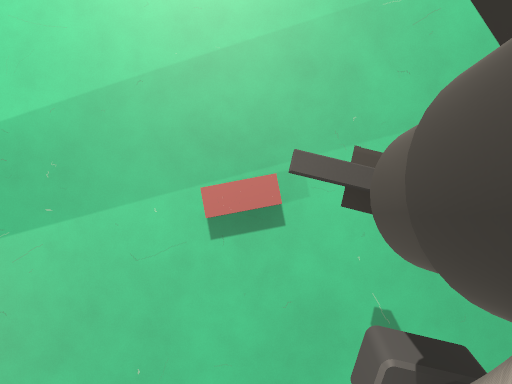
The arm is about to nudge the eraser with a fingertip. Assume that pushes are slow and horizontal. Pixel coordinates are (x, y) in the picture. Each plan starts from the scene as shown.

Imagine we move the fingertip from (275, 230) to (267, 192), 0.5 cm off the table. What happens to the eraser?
It slides, and turns counterclockwise by about 30° (seen from above).

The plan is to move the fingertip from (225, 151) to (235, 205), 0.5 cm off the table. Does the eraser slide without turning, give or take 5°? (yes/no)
no

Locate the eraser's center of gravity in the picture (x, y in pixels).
(241, 196)
